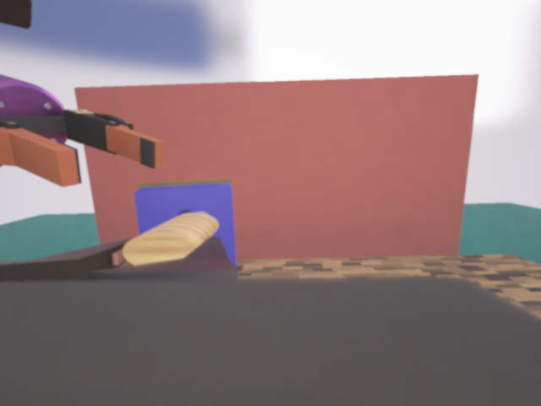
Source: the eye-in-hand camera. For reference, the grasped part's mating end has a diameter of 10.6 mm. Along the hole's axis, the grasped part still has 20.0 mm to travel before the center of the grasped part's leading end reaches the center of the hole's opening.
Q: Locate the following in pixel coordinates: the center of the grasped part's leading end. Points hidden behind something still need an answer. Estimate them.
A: (201, 219)
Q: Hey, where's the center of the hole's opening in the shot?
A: (186, 216)
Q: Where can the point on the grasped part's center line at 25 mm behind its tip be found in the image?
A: (189, 229)
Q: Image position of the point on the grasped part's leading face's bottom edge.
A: (202, 227)
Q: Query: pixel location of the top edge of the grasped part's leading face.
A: (201, 211)
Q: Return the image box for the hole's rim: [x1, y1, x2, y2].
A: [177, 209, 194, 224]
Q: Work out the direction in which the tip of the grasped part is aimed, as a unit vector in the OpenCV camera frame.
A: [-0.02, -0.13, 0.99]
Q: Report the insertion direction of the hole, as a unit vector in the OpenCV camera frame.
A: [-0.27, -0.17, 0.95]
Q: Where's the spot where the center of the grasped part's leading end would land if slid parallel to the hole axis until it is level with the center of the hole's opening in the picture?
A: (201, 212)
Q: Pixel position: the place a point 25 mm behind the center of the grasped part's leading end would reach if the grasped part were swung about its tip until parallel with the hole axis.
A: (202, 231)
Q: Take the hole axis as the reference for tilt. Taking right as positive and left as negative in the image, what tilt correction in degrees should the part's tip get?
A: -15°
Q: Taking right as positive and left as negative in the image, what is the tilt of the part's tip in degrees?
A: 15°
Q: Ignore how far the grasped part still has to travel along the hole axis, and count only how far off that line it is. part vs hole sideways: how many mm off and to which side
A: 10.0 mm, right
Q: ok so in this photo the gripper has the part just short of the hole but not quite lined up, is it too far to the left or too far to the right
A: too far to the right
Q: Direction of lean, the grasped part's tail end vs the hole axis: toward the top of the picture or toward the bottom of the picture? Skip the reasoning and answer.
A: Up
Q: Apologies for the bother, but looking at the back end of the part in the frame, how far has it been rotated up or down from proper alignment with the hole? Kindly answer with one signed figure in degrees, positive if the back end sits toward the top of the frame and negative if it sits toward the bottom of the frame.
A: +3°
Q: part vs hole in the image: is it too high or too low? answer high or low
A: high
